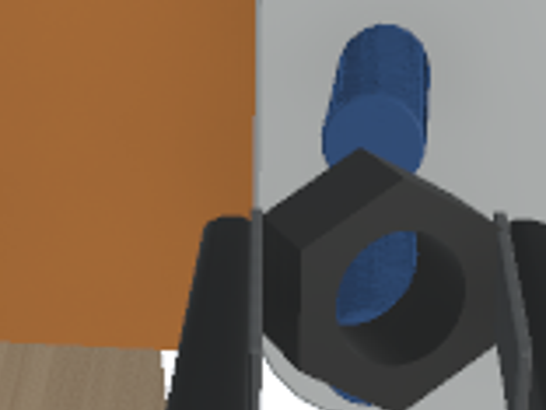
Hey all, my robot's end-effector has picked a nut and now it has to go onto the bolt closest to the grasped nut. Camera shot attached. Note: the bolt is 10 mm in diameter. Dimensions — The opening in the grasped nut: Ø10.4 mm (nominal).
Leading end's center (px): (355, 260)
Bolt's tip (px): (373, 144)
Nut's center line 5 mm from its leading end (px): (382, 282)
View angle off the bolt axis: 16°
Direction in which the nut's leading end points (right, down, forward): [-0.34, -0.19, 0.92]
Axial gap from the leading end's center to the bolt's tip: 32.5 mm
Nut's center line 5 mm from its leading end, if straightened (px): (352, 282)
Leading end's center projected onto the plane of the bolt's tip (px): (373, 144)
